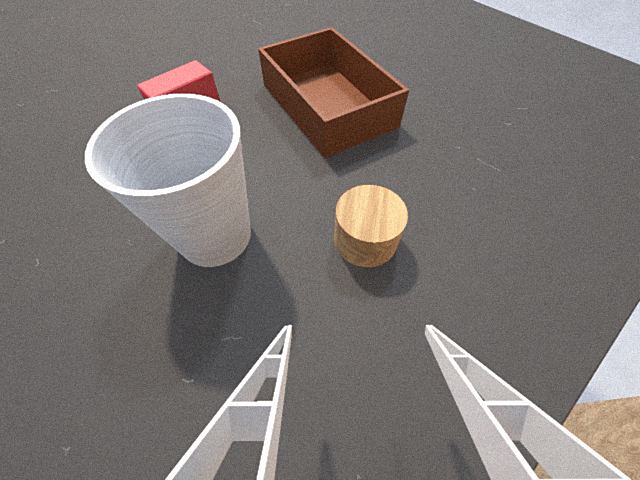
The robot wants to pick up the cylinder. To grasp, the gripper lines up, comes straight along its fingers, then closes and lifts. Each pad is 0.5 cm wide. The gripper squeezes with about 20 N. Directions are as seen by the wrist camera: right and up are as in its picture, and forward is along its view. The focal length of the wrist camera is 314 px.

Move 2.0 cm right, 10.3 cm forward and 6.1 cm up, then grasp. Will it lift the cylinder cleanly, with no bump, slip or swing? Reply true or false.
true

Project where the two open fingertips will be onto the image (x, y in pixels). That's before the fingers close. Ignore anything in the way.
(326, 223) and (408, 223)

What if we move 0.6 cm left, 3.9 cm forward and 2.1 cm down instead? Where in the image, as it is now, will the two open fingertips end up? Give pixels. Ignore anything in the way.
(287, 344) and (395, 344)

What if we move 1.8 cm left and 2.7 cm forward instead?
(266, 317) and (381, 317)

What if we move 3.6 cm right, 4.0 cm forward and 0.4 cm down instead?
(352, 318) and (459, 318)

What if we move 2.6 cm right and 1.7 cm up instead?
(340, 298) and (474, 298)

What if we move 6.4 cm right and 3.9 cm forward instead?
(395, 312) and (503, 312)

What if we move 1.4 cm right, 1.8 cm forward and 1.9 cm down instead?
(319, 354) and (439, 354)

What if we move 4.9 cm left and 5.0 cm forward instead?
(226, 308) and (329, 308)

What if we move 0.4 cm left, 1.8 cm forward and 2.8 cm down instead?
(286, 370) and (407, 369)
